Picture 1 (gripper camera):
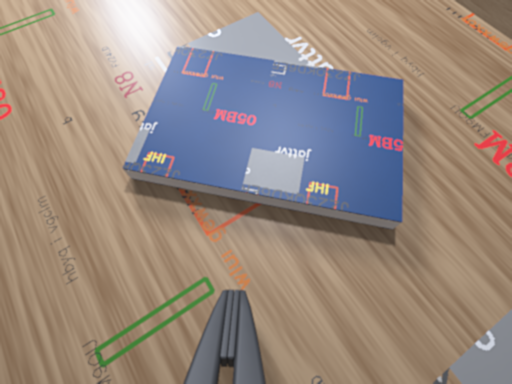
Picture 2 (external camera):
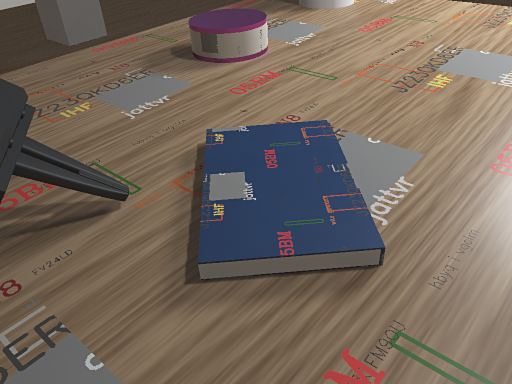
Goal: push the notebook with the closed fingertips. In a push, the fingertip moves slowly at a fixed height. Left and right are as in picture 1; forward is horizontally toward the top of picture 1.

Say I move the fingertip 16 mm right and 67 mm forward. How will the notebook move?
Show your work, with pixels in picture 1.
The push goes from (234, 293) to (269, 158).
In picture 1, it goes mostly up.
The center of mass is at (272, 127).
The push's line passes through the center of mass.
Pushing up, through the center of mass, slides it with almost no turn.
Answer: It slides along with almost no turn.
